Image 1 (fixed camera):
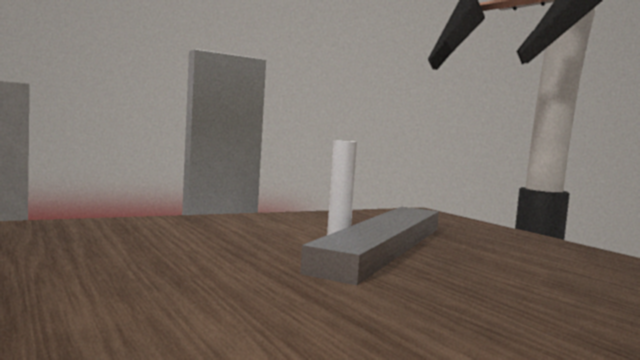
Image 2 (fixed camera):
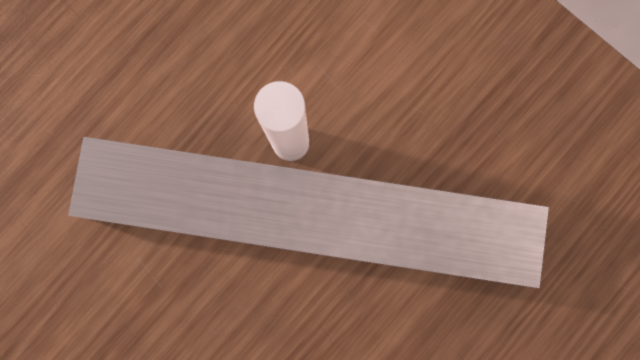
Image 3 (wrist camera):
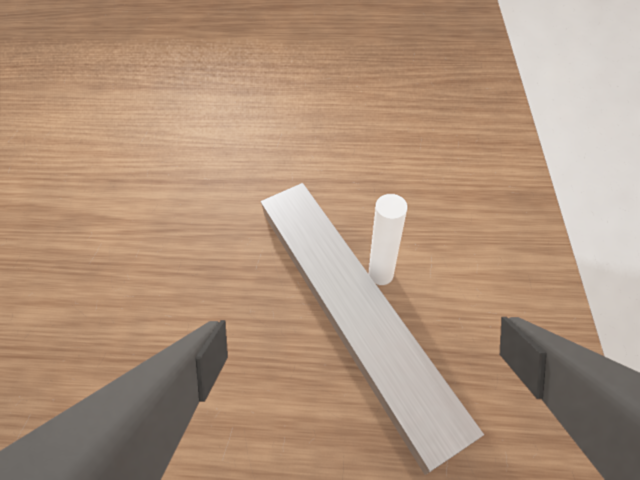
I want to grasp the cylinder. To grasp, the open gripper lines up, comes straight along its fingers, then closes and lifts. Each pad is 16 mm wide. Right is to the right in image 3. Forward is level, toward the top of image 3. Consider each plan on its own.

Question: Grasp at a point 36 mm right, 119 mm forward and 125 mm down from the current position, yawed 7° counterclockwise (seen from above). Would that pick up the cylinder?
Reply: No

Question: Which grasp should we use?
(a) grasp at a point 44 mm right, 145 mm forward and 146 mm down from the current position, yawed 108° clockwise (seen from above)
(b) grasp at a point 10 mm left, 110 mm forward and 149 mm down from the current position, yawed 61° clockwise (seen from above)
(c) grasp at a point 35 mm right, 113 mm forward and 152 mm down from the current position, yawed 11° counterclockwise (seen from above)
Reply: (a)

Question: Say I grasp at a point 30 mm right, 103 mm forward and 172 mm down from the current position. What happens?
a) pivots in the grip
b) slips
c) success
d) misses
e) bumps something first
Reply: e

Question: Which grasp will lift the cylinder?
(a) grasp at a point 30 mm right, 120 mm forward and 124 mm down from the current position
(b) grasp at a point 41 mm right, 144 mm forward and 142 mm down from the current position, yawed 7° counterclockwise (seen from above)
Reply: (b)

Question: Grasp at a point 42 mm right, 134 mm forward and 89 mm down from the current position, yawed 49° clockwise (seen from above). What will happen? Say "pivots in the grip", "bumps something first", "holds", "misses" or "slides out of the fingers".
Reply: holds

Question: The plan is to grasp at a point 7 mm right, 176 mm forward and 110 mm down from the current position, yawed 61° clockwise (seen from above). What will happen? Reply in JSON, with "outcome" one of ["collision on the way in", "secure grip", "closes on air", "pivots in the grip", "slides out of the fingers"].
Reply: {"outcome": "collision on the way in"}

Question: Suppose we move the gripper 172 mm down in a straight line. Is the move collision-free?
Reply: No.

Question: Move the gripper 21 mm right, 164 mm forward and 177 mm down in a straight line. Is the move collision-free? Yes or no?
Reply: No

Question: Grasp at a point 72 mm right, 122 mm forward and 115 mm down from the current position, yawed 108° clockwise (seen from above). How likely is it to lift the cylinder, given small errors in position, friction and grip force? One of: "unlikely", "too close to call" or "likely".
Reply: too close to call
